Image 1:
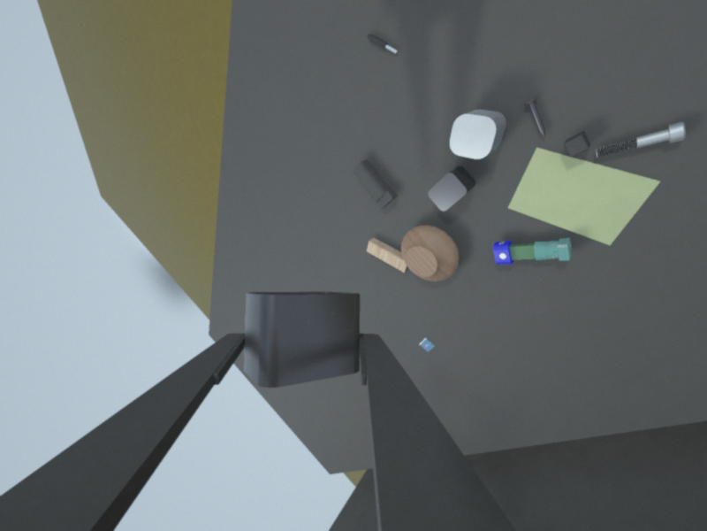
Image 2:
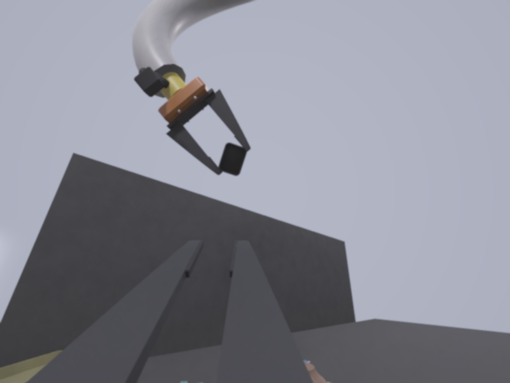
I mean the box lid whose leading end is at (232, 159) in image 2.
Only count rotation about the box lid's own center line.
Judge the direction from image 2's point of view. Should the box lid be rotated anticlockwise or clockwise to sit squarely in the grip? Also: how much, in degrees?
Clockwise, 31.8°

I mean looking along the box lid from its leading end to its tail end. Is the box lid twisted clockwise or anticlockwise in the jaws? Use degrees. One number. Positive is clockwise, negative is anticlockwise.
-31.8

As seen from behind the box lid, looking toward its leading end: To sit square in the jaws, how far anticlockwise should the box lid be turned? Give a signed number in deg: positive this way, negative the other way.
31.8
